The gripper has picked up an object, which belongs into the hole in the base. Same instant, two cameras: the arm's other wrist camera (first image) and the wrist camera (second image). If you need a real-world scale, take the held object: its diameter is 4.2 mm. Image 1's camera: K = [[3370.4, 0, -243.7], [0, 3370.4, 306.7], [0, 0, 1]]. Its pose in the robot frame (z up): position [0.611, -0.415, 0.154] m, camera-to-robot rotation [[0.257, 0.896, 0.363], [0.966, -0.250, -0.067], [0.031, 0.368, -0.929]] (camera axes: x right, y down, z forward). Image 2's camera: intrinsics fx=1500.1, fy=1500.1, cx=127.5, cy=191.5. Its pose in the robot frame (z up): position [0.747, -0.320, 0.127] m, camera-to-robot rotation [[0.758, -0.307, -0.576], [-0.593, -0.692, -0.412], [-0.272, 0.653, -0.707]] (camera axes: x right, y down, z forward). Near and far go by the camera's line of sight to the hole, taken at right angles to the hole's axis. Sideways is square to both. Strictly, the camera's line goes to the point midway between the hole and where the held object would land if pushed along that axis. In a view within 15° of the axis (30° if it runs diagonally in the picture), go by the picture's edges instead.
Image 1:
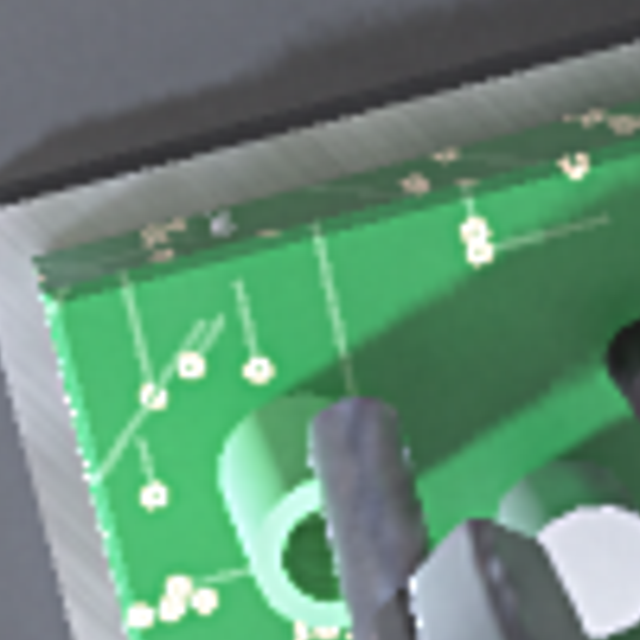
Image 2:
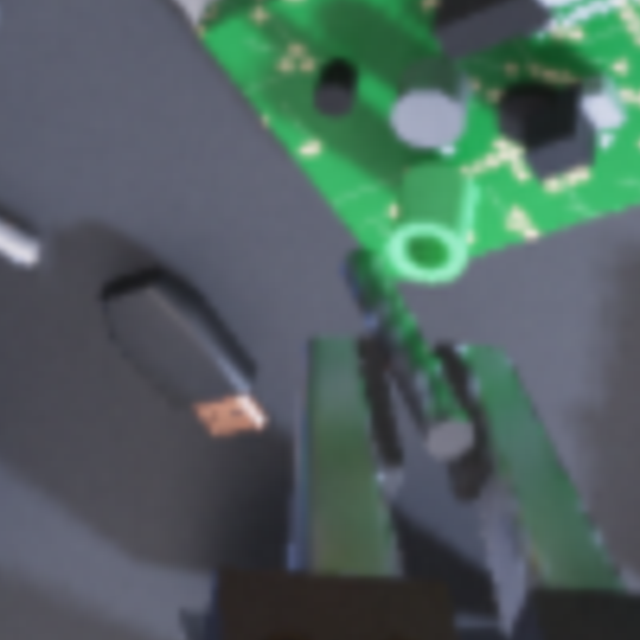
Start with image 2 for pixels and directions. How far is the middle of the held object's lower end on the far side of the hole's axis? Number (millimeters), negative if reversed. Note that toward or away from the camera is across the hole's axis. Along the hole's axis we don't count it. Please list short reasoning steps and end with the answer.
Image 2: tip at (360, 265), hole at (426, 252)
Image 1: tip at (353, 428), hole at (336, 553)
Let g be the gap along the axis, d the offset away from image 2's camera, and s the offset to the right in image 2
s ≈ -6.1 mm
In image 2 it looks 2.5 mm out along the axis: 0.69 g + 0.72 d + 0.02 s = 2.5
In image 1 it looks -4.8 mm out along the axis: 0.47 g - 0.67 d + 0.57 s = -4.8
Solving: g = 1.0 mm, d = 2.7 mm
=> 2.7
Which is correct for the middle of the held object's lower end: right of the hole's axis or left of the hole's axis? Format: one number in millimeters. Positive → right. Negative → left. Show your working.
Tip at (360, 265), hole at (426, 252)
Gap along the axis ≈ 1.1 mm
Pushed straight in, it lands at (362, 258)
Its miss has a component of 61.9 px left
Scale that way ≈ 10.22 px/mm
Offset = 61.9 / 10.22 = 6.1 mm
=> -6.1
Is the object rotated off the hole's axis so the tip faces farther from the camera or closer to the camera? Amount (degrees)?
14° farther
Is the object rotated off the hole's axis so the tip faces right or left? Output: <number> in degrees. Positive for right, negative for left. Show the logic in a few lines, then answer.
Tip at (360, 265)
20 mm back along its center line: (423, 387)
If it were straight, that would be at (324, 417)
The difference has a component of 90.3 px right
At about 11.37 px/mm, that's 90.3 / 11.37 = 7.9 mm
Its rear end leans asin(7.9 / 20) = 23° that way, so its tip points left
=> -23
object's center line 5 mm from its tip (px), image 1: (374, 517)
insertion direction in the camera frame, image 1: [-0.03, -0.37, 0.93]
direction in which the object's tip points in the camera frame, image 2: [-0.15, -0.50, 0.86]
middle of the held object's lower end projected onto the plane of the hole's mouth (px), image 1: (348, 418)
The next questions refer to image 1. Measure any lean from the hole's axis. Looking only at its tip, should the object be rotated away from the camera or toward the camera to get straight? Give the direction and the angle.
Away from the camera, 26°
